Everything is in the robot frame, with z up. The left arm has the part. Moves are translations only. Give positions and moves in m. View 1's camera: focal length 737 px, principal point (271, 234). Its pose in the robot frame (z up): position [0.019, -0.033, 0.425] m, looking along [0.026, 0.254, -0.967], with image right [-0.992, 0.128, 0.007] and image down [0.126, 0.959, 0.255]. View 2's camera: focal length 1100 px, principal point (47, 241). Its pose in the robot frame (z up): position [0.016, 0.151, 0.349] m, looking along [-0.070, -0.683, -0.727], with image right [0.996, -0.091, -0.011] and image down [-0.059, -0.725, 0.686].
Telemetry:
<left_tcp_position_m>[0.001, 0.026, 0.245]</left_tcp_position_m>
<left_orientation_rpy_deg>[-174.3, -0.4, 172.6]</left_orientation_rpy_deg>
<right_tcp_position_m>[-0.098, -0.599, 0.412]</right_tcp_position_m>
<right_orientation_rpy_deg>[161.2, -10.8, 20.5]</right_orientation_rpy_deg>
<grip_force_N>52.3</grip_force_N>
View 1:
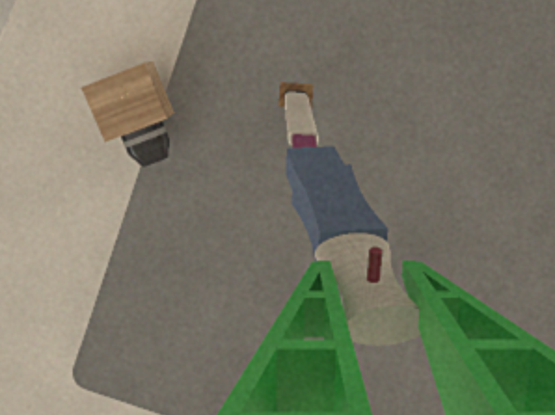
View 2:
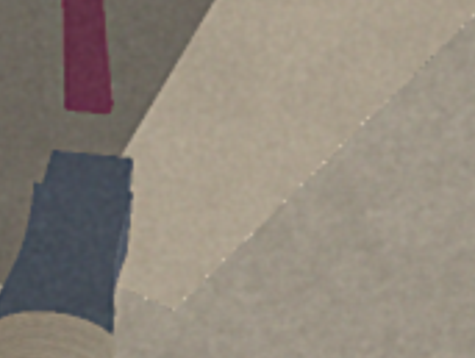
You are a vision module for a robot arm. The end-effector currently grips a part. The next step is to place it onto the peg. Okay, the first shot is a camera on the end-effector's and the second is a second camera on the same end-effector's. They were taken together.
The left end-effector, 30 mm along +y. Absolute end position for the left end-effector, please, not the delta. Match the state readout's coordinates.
[0.001, 0.056, 0.245]
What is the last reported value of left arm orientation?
[-174.3, -0.4, 172.6]
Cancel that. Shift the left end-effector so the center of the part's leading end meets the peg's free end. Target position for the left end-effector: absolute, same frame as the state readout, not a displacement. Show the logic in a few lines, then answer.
Now at [0.001, 0.026, 0.245]
Move by [0.000, 0.008, -0.014]
x: 0.001 + 0.000 = 0.001
y: 0.026 + 0.008 = 0.034
z: 0.245 - 0.014 = 0.231
So: [0.001, 0.034, 0.231]
